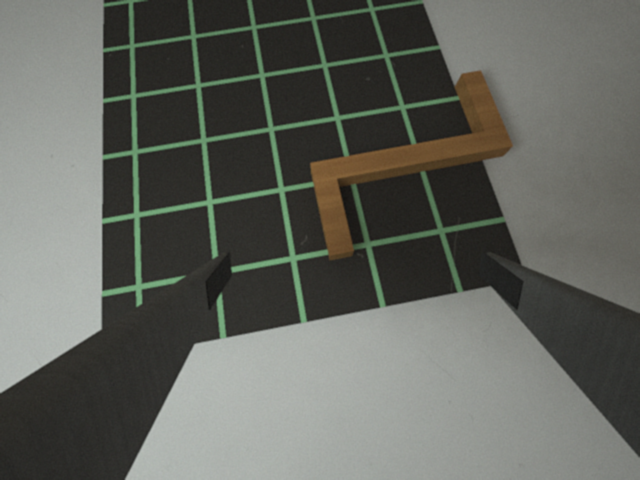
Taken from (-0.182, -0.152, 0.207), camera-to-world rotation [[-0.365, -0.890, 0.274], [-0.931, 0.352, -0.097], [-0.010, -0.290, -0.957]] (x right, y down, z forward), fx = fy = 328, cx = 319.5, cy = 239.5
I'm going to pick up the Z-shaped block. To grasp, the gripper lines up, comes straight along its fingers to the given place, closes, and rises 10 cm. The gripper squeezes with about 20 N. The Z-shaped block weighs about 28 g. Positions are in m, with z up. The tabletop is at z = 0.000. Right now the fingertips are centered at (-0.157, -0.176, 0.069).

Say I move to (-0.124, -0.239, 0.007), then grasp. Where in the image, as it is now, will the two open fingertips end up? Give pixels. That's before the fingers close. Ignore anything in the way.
(333, 203) and (496, 203)

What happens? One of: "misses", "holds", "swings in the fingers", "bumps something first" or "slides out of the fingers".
bumps something first

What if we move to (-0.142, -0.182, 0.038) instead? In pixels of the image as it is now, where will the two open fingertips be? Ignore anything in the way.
(248, 246) and (449, 246)

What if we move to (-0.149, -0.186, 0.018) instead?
(266, 263) and (448, 263)
